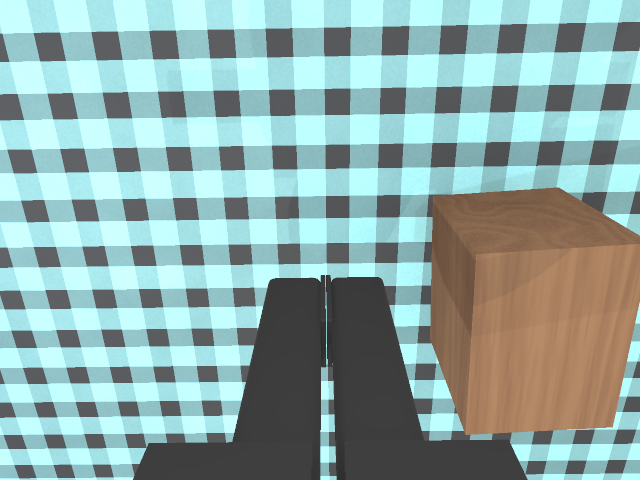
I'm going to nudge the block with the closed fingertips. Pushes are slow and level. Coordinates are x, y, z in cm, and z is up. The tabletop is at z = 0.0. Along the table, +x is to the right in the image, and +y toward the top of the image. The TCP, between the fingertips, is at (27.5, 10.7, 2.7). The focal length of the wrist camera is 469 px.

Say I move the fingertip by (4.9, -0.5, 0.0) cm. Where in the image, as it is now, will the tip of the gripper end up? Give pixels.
(502, 312)

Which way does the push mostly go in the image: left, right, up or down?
right

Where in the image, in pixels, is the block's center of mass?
(515, 302)

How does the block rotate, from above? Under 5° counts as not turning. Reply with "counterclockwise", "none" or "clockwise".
none
